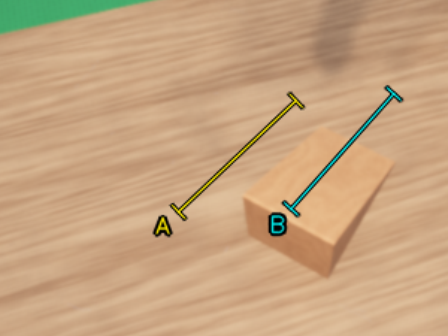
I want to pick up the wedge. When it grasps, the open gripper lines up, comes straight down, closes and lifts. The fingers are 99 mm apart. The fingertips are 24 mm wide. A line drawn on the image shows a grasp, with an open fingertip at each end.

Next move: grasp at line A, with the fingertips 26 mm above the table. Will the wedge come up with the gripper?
No.
